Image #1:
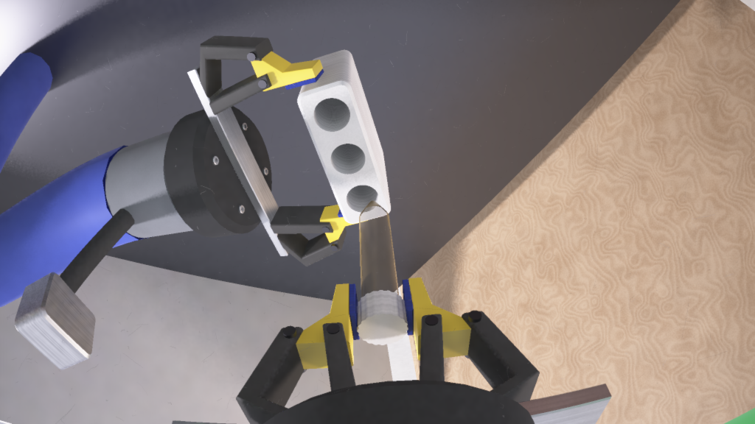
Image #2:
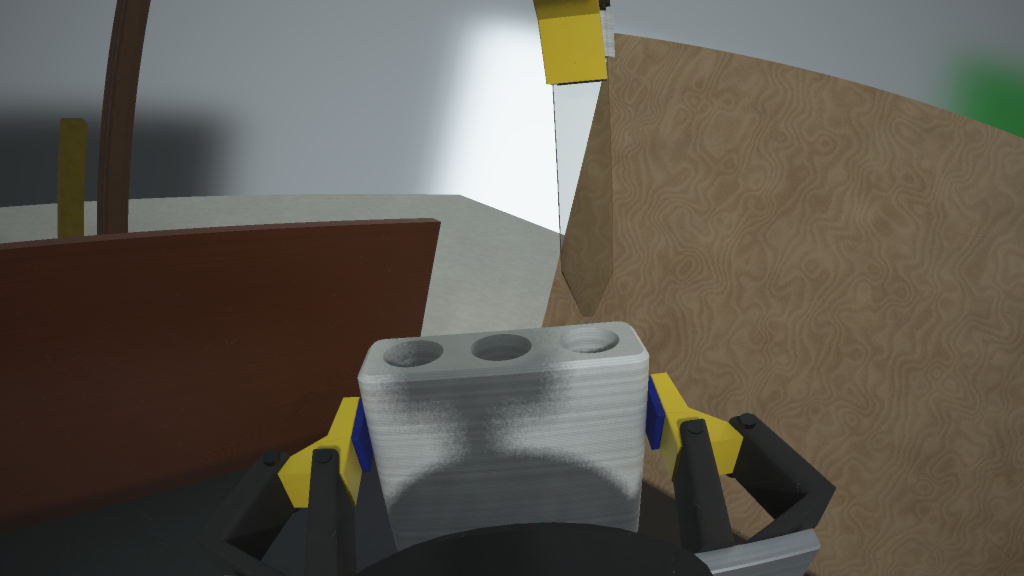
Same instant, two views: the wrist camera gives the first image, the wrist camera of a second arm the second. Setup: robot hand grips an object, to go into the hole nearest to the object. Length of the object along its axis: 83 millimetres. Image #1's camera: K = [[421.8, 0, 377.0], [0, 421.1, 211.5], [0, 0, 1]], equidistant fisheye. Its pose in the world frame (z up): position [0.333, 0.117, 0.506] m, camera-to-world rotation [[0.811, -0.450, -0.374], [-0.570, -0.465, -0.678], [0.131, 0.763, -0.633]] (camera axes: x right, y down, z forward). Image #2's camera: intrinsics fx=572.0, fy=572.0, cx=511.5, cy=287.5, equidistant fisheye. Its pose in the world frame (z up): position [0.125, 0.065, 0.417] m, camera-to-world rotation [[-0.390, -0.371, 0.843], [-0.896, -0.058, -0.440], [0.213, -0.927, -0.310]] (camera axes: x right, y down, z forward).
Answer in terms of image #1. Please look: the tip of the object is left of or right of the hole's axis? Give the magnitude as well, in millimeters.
Right, 5.2 mm

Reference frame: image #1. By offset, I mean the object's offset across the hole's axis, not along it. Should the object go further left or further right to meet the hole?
left

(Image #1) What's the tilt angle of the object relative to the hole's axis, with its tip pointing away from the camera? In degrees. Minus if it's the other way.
0

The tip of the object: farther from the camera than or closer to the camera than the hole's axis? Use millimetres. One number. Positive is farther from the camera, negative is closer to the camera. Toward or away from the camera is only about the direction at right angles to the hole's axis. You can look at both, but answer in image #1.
-0.5
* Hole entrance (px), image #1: [362, 198]
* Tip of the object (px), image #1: [372, 203]
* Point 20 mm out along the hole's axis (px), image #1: [363, 221]
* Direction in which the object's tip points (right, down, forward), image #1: [-0.05, -0.57, 0.82]
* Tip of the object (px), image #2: [588, 314]
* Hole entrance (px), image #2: [588, 339]
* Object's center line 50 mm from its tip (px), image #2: [583, 138]
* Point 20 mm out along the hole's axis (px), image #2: [587, 272]
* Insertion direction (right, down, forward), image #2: [0.06, 0.94, 0.34]
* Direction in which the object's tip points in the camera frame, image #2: [0.06, 0.94, 0.34]
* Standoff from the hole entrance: 5.6 mm
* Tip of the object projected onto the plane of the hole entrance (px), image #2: [588, 332]
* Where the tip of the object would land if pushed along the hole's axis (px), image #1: [372, 197]

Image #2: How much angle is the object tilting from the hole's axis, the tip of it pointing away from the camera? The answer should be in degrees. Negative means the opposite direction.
0

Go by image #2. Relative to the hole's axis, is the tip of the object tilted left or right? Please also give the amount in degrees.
0°

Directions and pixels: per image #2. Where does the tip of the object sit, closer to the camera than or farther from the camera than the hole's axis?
Farther

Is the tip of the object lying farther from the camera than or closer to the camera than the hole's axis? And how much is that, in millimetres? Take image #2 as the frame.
Farther, 5.3 mm
